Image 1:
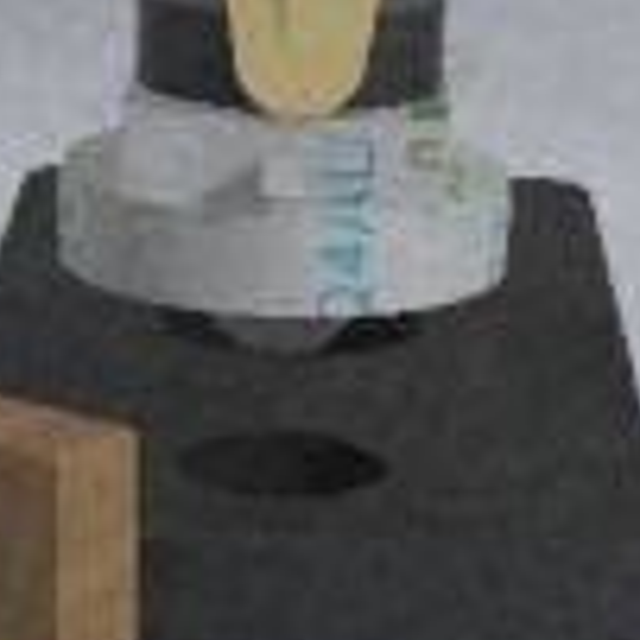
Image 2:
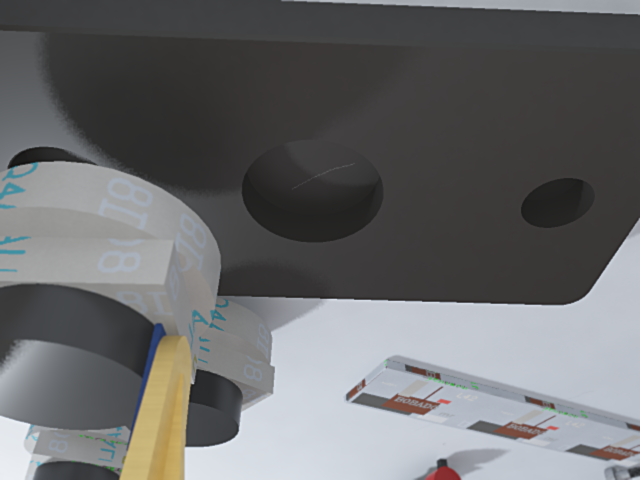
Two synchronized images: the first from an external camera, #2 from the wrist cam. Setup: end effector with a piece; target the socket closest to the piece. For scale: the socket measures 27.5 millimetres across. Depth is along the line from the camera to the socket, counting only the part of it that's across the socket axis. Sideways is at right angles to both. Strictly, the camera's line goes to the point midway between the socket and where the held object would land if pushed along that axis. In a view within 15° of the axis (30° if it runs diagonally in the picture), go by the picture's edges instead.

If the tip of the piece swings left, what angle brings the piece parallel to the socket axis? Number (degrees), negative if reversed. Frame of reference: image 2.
-1
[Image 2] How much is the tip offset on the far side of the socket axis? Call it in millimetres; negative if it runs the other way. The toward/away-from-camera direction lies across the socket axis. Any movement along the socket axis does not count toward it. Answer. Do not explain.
-8.5
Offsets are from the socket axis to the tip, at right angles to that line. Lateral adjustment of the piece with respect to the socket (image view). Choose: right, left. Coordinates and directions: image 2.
Left
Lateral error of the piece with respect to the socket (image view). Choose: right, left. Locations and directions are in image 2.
Right
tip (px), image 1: (279, 342)
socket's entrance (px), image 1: (281, 462)
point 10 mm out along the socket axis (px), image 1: (283, 387)
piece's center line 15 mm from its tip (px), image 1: (283, 231)
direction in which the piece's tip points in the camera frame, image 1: [-0.03, 0.96, 0.29]
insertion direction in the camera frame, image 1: [-0.03, 0.95, 0.30]
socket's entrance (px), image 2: (63, 187)
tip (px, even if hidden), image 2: (111, 218)
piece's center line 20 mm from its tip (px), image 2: (90, 281)
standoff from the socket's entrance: 11.4 mm
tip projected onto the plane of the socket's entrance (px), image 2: (122, 187)
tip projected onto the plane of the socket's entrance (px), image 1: (277, 425)
